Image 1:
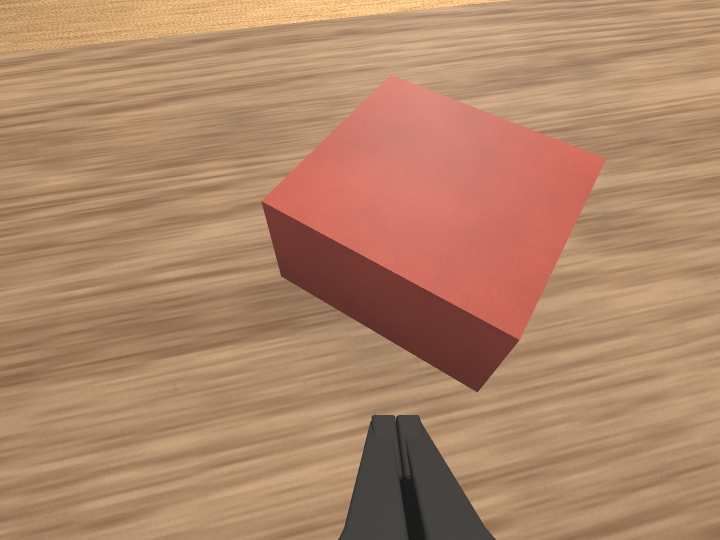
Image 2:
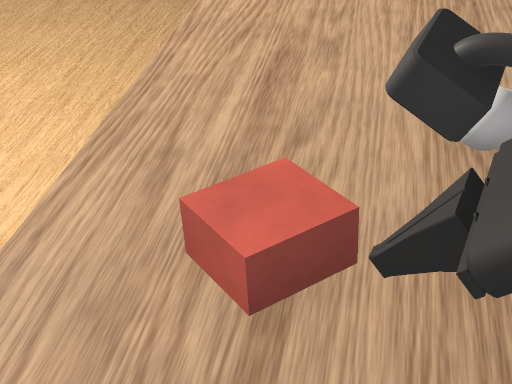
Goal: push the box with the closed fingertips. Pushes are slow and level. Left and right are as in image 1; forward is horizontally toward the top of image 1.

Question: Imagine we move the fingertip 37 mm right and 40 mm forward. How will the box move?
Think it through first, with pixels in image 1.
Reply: The push goes from (394, 441) to (511, 299).
In image 1, it goes mostly up.
The center of mass is at (431, 222). Projected to the push's height, it's at (434, 207).
The push's line passes right of the center of mass.
Pushing up, right of the center of mass, turns it counterclockwise.
Answer: It slides, and turns counterclockwise by about 20° (seen from above).

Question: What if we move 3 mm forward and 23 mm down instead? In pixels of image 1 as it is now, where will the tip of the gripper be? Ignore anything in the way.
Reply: (387, 447)

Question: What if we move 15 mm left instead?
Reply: (332, 441)

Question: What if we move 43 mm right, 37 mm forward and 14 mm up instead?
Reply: (554, 285)

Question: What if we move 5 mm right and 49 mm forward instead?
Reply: (402, 273)
